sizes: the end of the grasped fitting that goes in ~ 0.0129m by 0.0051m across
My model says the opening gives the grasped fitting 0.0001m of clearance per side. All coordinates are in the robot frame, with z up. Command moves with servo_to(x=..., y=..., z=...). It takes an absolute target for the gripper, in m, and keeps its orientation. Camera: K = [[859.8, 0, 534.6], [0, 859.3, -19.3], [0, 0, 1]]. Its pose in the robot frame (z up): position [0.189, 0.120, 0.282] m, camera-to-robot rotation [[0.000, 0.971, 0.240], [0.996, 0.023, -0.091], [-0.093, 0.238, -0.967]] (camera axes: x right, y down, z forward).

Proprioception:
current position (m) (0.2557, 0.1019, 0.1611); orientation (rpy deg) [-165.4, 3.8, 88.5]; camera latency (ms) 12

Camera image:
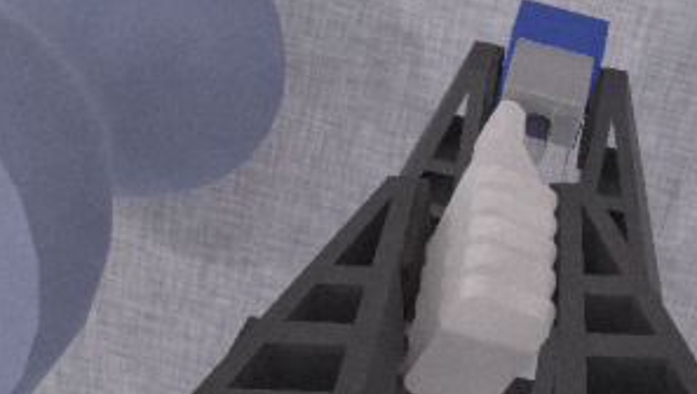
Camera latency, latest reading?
12 ms
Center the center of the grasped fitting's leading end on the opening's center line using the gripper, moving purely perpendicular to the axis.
servo_to(x=0.2603, y=0.1072, z=0.1600)
